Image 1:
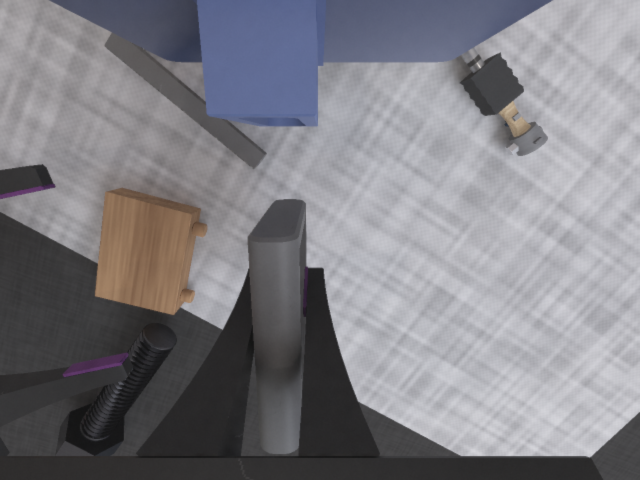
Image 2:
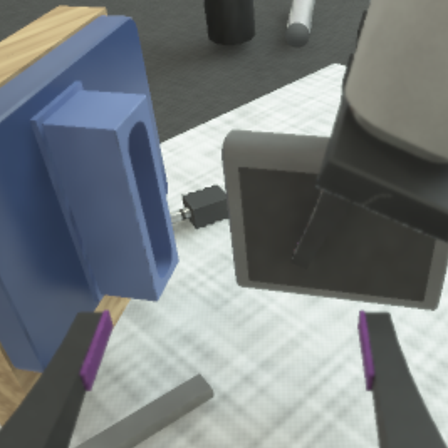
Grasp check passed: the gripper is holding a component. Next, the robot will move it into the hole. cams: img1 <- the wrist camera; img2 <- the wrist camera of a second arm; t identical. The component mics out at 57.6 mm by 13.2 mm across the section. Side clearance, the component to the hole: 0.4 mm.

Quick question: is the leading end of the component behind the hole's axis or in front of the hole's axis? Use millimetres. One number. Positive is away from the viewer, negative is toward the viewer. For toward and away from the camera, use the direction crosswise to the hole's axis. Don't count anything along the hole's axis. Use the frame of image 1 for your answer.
0.0
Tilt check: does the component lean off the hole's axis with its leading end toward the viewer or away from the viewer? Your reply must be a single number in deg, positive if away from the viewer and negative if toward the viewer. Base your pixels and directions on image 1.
0.0
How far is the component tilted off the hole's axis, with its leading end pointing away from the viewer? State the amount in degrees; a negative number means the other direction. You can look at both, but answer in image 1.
0.0
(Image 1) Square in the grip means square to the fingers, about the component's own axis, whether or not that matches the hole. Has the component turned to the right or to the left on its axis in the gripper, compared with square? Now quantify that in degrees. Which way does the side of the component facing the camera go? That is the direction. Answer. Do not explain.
0.0 degrees
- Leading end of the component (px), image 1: (282, 213)
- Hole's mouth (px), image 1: (279, 123)
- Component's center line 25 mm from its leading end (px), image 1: (284, 285)
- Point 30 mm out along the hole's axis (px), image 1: (282, 220)
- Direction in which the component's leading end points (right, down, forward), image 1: [0.00, -0.96, -0.28]
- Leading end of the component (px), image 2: (234, 214)
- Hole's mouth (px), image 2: (152, 206)
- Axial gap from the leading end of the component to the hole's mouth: 27.7 mm
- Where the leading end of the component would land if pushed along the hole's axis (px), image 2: (152, 206)
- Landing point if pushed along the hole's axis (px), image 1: (279, 123)
